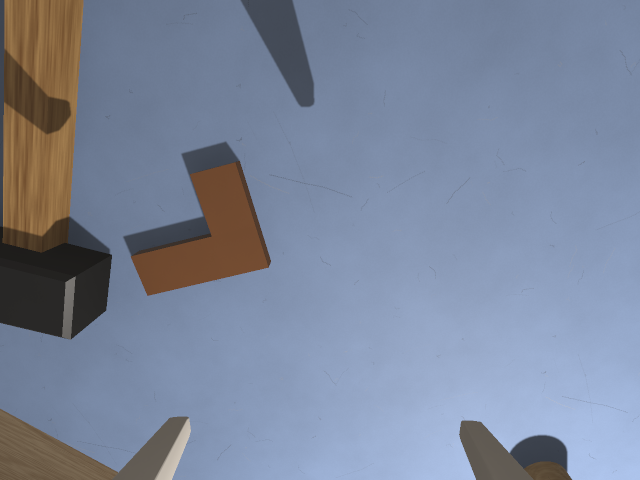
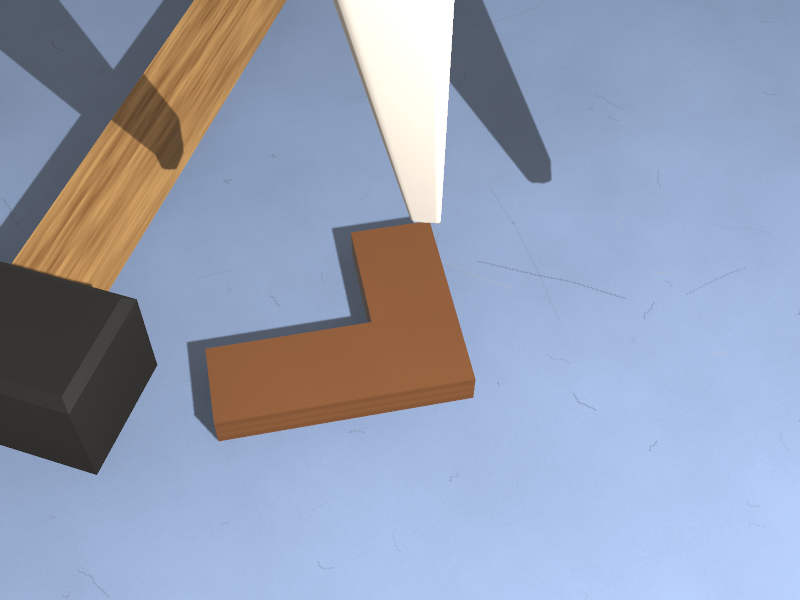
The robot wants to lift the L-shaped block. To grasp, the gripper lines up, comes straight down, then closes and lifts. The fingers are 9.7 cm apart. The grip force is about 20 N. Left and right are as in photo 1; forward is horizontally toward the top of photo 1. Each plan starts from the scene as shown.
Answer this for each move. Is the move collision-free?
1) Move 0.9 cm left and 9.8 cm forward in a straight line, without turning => Yes
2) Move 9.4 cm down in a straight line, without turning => Yes
